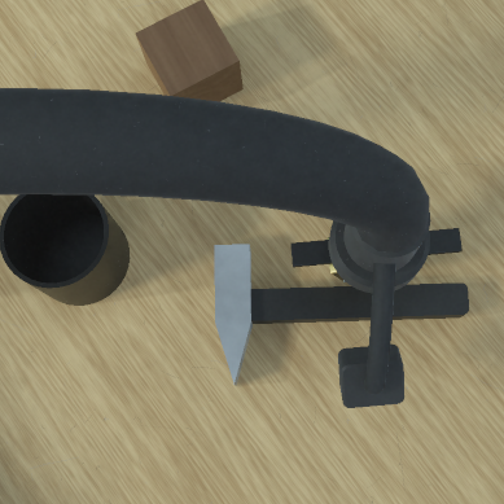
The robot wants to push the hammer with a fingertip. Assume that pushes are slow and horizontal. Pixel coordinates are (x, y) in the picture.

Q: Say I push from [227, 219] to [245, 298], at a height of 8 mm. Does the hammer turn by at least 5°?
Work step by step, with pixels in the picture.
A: In the picture, it goes mostly down.
The center of mass is at [245, 302].
The push's line passes through the center of mass.
Pushing down, through the center of mass, slides it with almost no turn.
Answer: No
